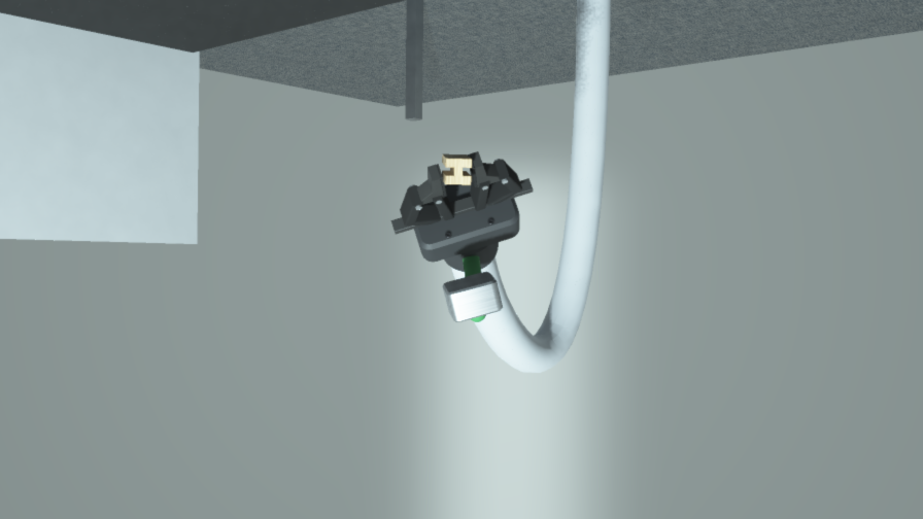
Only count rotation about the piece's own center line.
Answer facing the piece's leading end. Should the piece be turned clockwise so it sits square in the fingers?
no
